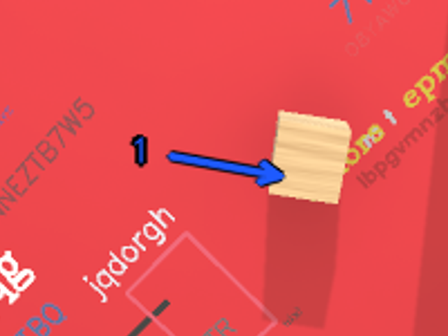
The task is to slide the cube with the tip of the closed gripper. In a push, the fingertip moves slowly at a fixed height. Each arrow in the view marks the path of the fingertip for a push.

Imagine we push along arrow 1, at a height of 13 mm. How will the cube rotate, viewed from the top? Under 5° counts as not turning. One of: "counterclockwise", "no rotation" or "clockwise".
counterclockwise
